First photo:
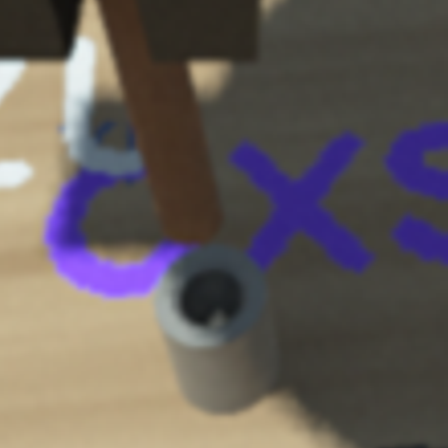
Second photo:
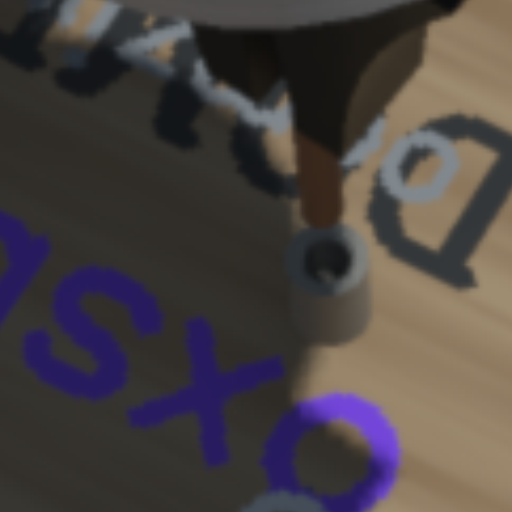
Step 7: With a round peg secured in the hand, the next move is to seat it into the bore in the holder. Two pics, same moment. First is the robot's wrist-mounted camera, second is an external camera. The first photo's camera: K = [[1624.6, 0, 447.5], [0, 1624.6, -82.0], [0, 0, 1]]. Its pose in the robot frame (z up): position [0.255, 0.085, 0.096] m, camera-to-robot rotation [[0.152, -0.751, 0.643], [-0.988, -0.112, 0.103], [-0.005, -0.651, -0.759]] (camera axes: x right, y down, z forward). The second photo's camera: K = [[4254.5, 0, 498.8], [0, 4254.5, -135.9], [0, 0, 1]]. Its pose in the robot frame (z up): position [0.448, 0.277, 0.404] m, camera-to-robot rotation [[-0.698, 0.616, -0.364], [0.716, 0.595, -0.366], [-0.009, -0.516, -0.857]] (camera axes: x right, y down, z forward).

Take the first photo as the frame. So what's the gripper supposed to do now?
It's lined up and straight, so push it straight in.
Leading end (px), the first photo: [191, 219]
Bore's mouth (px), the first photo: [210, 294]
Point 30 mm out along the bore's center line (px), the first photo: [159, 88]
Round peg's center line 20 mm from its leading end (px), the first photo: [153, 70]
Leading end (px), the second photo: [322, 208]
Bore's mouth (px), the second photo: [327, 258]
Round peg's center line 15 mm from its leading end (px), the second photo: [316, 145]
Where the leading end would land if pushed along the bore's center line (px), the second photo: [327, 258]
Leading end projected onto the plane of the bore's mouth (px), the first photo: [210, 294]
